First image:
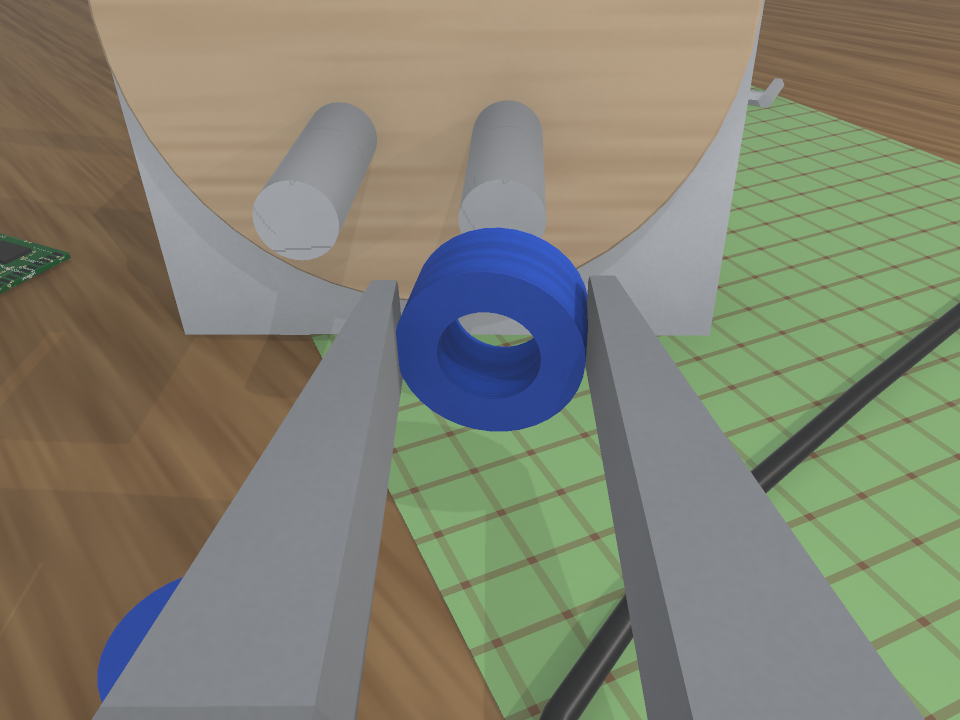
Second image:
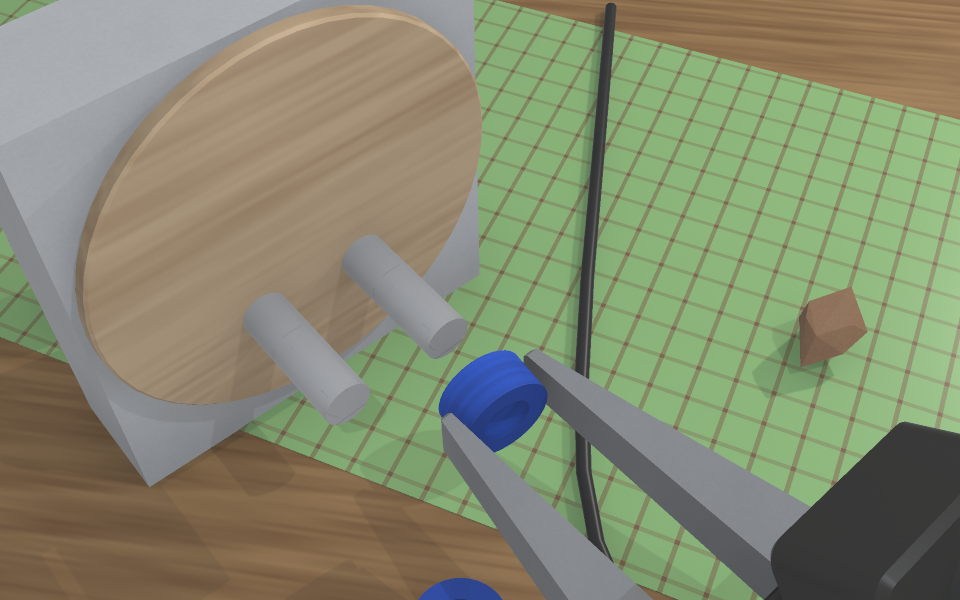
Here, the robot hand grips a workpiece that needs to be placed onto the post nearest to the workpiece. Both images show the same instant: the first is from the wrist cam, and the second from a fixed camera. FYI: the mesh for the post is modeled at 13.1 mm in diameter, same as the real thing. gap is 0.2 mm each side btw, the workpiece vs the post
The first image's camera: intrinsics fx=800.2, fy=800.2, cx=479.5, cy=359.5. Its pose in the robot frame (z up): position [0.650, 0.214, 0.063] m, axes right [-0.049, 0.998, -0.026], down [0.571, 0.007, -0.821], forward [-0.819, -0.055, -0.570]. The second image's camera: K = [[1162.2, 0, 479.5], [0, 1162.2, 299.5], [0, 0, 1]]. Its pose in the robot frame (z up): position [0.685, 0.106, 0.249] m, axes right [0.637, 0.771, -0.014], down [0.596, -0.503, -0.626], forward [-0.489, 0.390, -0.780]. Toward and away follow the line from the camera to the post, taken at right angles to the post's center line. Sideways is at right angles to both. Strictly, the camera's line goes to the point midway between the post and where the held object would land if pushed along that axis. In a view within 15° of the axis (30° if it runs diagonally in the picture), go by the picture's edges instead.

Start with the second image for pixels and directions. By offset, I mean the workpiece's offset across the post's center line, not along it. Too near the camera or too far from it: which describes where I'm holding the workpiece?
Too far from it.
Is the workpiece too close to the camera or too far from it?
Too far
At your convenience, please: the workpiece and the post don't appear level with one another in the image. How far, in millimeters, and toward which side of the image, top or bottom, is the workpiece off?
Toward the bottom, 3 mm
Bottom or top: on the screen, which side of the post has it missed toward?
bottom
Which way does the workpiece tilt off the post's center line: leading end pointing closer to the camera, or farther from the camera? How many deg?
2° farther
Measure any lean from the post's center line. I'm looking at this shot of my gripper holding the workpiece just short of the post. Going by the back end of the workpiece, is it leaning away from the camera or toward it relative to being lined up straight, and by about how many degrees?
Toward the camera, 2°
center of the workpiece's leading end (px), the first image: (500, 306)
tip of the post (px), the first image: (502, 221)
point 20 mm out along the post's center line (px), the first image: (498, 287)
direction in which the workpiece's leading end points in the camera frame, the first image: [0.15, -0.57, 0.81]
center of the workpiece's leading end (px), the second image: (478, 385)
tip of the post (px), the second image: (447, 338)
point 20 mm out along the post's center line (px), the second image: (498, 388)
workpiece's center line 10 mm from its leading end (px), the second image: (501, 413)
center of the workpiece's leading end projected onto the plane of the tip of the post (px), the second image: (449, 356)
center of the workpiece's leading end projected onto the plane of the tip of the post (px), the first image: (503, 265)
